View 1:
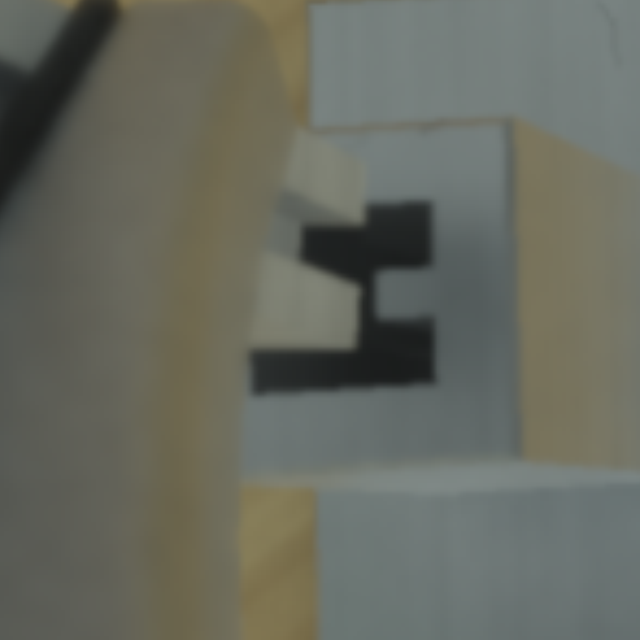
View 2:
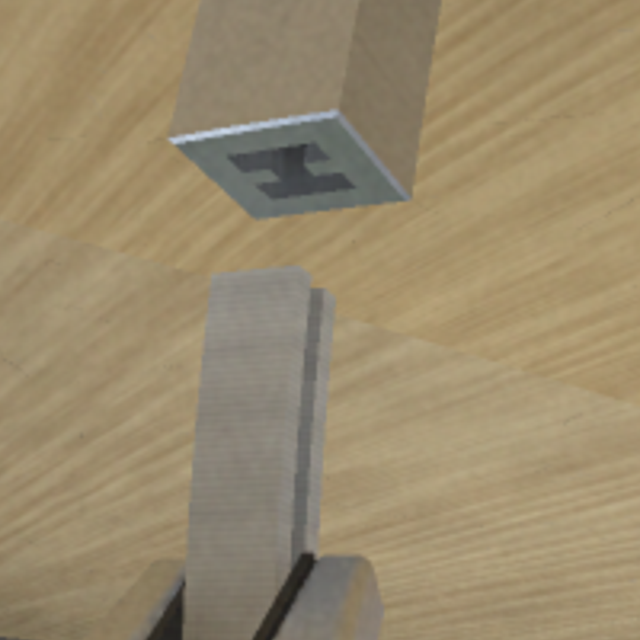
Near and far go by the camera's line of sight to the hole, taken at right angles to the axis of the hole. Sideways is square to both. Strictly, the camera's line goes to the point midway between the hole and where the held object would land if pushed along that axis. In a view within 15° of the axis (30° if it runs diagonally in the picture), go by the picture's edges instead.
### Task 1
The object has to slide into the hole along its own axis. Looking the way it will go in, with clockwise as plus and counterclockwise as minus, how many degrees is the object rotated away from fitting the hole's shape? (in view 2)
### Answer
+3°
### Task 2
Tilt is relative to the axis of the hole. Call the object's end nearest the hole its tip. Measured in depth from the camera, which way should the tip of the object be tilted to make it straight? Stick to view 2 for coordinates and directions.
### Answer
Away from the camera
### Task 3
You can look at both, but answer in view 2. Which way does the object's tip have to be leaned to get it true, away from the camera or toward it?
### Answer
Away
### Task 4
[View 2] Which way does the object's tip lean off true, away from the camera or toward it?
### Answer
Toward
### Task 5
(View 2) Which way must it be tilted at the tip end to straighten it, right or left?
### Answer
right
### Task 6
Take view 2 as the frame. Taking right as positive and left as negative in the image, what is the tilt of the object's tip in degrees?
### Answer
-2°
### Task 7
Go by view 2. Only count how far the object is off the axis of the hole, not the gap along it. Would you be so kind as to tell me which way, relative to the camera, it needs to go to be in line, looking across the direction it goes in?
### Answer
Toward the camera
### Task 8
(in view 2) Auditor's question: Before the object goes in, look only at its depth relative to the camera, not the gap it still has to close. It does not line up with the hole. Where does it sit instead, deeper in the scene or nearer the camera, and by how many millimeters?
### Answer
Deeper in the scene, 1 mm
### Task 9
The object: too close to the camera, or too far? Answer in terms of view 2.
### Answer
Too far
